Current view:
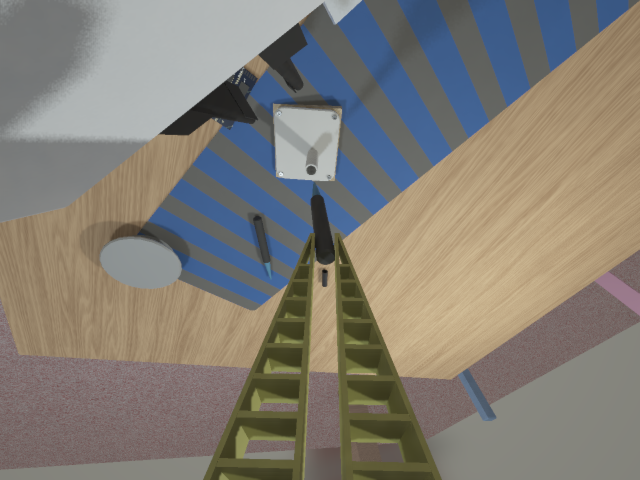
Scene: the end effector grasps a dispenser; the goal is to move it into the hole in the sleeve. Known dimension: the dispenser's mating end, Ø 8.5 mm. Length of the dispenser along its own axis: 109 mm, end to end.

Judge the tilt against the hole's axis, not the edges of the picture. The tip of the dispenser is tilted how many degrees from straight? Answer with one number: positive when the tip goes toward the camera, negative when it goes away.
-6°
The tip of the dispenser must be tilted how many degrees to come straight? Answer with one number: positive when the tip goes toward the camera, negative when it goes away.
+6°
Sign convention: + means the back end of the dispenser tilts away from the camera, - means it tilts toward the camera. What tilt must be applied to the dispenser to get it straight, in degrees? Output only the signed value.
+6
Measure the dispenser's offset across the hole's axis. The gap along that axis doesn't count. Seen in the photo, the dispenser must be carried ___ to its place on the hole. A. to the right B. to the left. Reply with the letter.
B
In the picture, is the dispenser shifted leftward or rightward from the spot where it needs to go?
It's shifted rightward.
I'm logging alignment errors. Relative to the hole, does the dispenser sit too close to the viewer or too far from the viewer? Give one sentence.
It sits too far from the viewer.
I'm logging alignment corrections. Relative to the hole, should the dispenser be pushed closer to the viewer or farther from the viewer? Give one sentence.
It should be pushed closer to the viewer.
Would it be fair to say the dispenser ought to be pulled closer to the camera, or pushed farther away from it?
pulled
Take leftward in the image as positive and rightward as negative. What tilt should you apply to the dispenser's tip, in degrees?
-5°
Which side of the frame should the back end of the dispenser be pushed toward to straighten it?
Left
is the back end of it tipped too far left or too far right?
right
